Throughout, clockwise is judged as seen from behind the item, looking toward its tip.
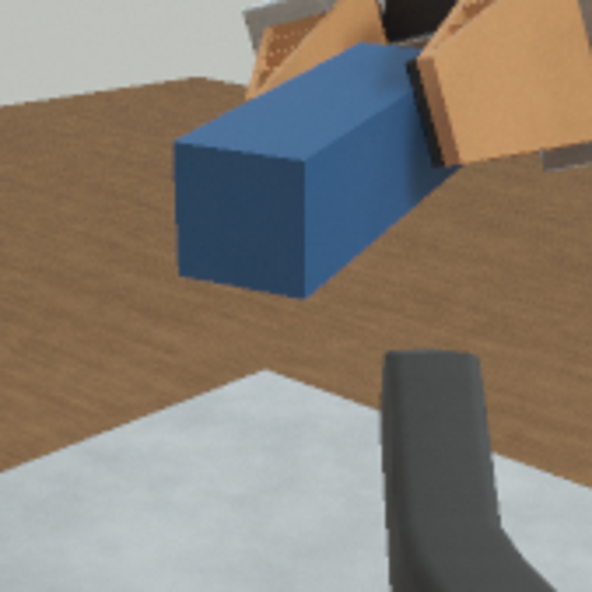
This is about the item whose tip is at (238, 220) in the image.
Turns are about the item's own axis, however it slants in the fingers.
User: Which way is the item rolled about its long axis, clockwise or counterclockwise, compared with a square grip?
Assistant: counterclockwise
